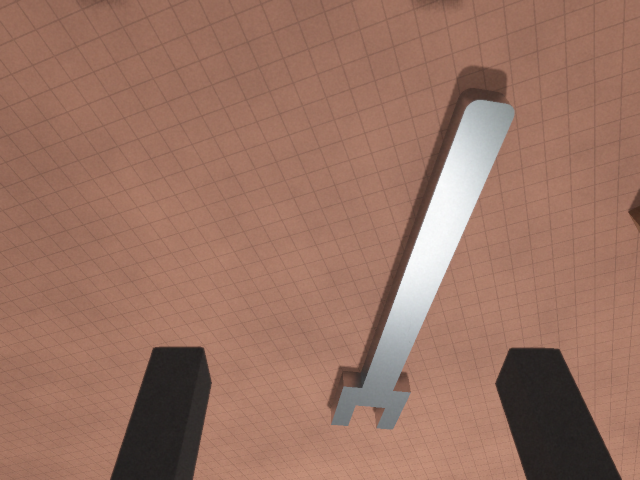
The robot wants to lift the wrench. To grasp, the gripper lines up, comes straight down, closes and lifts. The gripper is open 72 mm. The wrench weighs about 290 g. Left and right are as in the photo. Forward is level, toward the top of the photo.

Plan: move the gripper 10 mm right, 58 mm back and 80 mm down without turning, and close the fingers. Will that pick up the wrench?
Yes.

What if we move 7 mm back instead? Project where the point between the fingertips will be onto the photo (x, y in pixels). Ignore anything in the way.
(353, 378)

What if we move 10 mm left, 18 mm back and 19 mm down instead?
(313, 344)

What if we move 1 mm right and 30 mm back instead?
(352, 425)

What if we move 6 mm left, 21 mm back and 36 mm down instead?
(328, 310)
